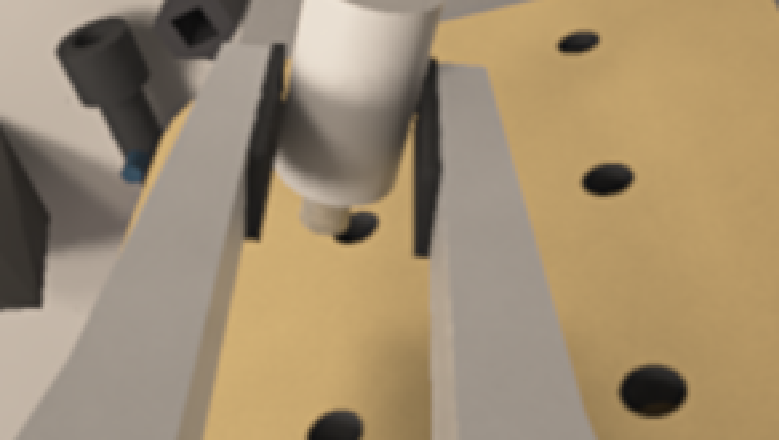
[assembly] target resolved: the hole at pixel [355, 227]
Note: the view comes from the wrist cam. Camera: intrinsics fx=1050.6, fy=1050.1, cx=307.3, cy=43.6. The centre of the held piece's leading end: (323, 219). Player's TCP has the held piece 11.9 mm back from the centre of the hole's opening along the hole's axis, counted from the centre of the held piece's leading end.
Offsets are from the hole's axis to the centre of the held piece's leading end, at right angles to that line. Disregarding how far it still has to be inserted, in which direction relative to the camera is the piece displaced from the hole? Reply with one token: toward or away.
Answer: toward

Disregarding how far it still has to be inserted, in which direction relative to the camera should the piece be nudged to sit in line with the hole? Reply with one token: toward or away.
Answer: away

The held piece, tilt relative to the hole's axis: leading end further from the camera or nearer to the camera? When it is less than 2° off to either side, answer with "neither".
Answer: Further

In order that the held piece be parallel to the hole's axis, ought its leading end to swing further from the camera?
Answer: No

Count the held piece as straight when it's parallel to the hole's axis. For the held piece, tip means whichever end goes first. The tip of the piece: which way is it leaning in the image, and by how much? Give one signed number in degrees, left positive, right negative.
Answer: 28°

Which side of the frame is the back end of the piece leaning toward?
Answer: Right

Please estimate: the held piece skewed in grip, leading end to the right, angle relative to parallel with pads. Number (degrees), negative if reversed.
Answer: -7

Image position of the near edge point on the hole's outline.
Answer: (362, 242)

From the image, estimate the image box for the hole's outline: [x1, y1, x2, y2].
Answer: [332, 210, 379, 245]

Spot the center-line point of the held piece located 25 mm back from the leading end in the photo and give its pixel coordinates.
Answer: (367, 25)

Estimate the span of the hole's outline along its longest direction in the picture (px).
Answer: 50 px

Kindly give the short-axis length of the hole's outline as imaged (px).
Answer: 31 px

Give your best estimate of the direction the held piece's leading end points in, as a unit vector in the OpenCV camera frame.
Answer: [-0.17, 0.85, 0.49]

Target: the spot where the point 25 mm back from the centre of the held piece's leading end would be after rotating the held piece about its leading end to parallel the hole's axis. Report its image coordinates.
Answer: (243, 32)

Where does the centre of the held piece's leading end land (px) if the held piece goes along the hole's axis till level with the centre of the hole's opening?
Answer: (355, 296)

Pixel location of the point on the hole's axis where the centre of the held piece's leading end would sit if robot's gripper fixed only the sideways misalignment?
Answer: (325, 154)
